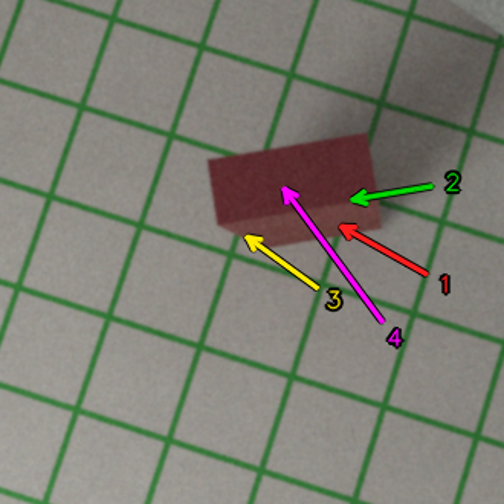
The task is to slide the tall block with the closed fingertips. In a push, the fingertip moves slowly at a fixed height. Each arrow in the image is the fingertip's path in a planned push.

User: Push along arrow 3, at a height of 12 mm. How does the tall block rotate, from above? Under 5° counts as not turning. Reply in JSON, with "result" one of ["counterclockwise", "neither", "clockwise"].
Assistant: {"result": "clockwise"}
